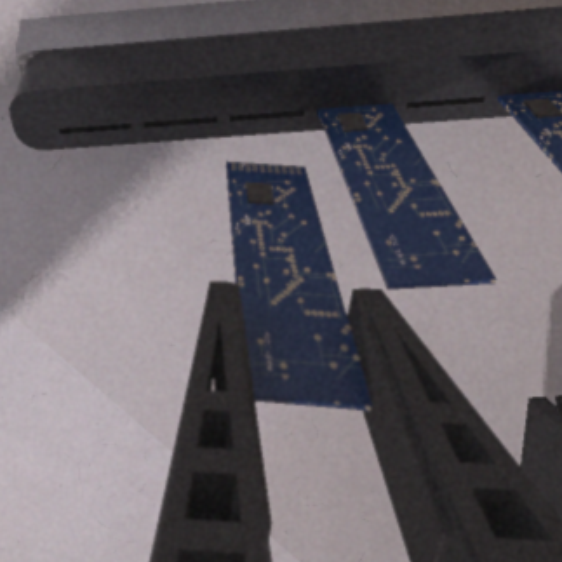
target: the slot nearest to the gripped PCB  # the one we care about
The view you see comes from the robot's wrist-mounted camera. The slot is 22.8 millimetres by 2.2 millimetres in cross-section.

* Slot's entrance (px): (266, 115)
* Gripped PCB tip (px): (265, 165)
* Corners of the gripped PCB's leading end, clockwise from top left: (226, 160), (305, 165), (304, 170), (225, 165)
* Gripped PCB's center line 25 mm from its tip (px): (276, 229)
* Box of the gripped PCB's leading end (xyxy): [225, 160, 305, 170]
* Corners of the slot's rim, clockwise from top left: (229, 115), (304, 110), (304, 116), (229, 121)
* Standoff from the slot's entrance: 17.6 mm
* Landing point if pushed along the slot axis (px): (256, 126)
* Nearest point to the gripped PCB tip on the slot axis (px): (276, 154)
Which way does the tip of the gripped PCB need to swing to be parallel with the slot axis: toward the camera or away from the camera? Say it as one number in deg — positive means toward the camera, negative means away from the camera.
5
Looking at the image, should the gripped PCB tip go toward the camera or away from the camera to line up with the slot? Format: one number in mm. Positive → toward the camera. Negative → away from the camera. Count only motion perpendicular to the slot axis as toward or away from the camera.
3.2
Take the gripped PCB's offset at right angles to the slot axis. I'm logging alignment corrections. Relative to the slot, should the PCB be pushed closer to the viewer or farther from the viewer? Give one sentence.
It should be pushed closer to the viewer.
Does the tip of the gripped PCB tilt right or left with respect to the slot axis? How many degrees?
Right, 2 degrees
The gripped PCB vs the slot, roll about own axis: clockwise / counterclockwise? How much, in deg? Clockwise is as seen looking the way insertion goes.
Clockwise, 7 degrees
